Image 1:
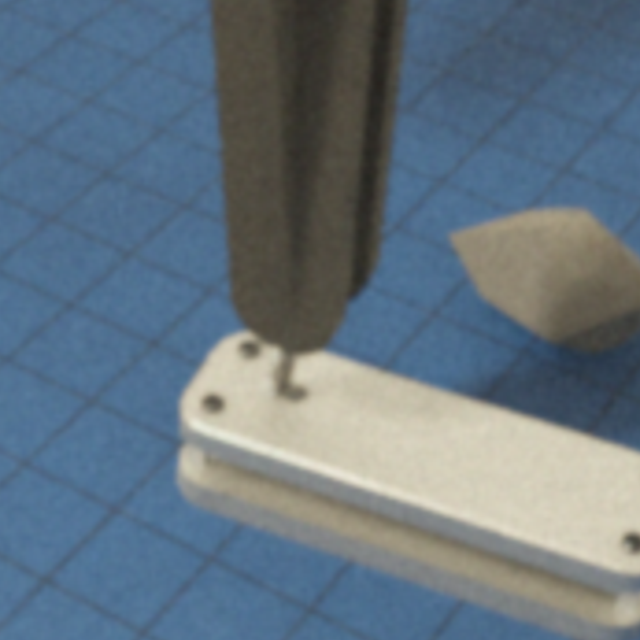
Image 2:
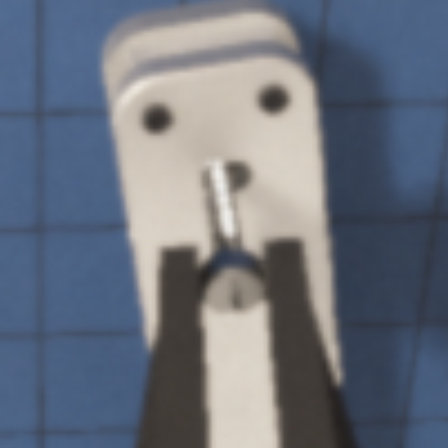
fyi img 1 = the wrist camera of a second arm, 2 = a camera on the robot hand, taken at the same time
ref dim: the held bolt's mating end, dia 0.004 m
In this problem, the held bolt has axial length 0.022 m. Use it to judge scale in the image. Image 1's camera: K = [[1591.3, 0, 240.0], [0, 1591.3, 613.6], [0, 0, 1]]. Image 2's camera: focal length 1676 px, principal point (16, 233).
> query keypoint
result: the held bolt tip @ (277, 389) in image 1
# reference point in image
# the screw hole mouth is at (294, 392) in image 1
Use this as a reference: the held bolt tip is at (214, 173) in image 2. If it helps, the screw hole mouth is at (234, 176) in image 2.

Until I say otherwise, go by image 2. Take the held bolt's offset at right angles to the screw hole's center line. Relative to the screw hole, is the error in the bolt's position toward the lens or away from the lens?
Toward the lens
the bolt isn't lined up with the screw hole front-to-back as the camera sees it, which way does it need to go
back, away from the camera
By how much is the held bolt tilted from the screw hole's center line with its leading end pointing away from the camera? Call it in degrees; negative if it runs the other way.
-7
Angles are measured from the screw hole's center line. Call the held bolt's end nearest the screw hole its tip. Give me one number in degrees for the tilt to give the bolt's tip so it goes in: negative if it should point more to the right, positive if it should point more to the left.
+3°
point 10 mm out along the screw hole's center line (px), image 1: (298, 345)
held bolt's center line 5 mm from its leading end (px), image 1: (282, 368)
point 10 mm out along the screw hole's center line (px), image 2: (246, 218)
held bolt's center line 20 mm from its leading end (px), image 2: (232, 280)
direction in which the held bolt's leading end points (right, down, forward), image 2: [-0.02, -0.66, 0.75]
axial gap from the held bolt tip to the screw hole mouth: 2 mm
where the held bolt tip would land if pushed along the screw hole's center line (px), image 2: (212, 166)
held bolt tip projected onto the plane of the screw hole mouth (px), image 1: (276, 398)
